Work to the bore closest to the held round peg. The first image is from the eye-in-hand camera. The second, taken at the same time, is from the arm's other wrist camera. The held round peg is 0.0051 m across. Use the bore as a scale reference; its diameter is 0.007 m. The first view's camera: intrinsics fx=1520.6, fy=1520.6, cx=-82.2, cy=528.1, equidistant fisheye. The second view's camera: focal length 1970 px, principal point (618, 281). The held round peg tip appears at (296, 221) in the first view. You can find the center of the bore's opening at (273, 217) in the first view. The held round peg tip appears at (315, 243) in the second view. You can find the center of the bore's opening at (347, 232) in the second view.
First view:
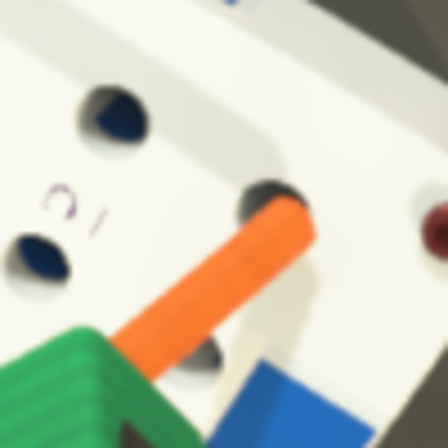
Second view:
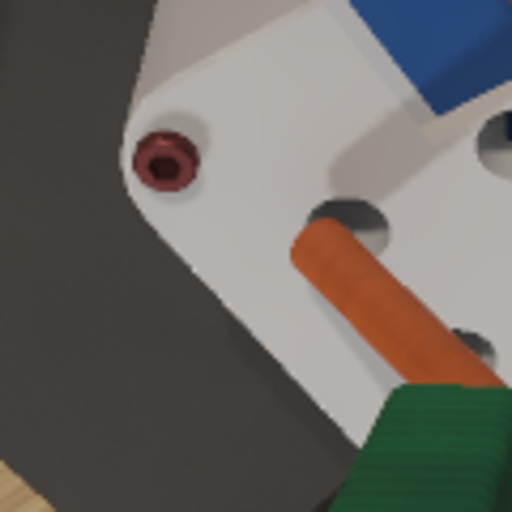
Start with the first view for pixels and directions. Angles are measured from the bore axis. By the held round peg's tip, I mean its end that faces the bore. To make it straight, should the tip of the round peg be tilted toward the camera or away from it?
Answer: The tip should be tilted 28.5° away from the camera.
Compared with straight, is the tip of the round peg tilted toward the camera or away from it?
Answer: The tip is tilted 28.5° toward the camera.
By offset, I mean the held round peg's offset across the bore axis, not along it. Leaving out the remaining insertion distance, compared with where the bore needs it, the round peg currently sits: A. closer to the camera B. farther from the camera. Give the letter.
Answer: A
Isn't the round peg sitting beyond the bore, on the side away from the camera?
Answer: No
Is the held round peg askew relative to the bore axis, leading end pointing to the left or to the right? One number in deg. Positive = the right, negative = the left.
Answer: 19.5
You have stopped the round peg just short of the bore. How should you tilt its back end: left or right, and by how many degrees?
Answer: Right, 19.5°
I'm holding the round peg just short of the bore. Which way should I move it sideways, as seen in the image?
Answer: Left.
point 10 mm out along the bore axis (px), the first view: (254, 257)
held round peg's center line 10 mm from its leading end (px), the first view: (223, 282)
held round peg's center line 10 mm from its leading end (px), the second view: (381, 308)
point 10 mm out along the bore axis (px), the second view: (339, 312)
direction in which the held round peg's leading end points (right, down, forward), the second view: [-0.60, -0.51, 0.61]
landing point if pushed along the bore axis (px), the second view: (317, 226)
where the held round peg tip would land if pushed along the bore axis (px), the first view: (300, 212)
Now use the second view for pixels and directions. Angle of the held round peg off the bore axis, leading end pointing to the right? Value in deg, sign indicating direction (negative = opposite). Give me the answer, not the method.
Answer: -33.6
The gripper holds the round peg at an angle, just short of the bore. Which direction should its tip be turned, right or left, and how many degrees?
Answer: Right, 33.6 degrees
